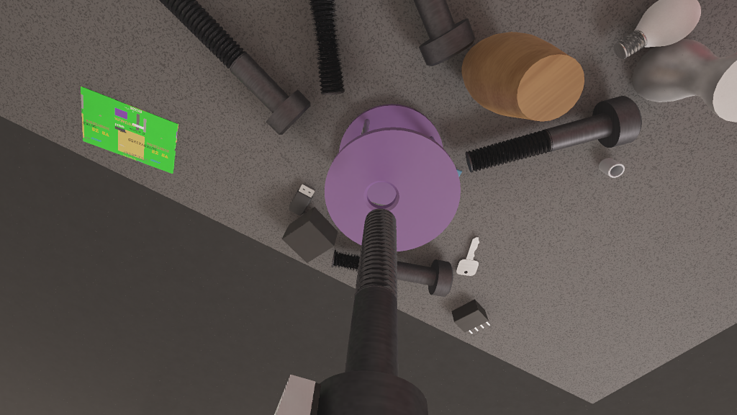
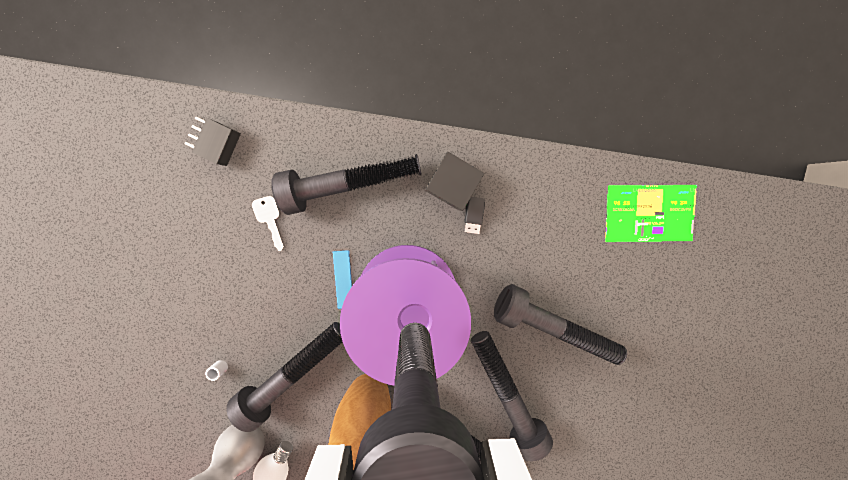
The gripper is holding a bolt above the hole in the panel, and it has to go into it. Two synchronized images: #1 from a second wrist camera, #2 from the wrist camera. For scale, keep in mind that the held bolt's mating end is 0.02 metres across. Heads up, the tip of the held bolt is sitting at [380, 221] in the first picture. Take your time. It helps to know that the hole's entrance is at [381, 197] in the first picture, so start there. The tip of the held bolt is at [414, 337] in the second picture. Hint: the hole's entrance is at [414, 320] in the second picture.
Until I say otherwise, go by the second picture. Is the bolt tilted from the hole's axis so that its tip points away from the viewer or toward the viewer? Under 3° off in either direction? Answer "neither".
neither
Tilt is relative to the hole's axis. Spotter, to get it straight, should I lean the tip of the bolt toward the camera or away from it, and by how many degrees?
Toward the camera, 2.3°
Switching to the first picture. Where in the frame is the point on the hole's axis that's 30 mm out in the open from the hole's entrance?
[380, 218]
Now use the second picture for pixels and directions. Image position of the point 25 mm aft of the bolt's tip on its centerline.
[415, 352]
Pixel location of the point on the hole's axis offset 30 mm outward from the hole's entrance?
[415, 336]
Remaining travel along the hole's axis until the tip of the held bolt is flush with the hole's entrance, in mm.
31.7 mm
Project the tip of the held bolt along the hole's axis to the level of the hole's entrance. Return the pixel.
[414, 319]
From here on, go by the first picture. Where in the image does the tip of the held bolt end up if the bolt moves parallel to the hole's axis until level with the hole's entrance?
[381, 197]
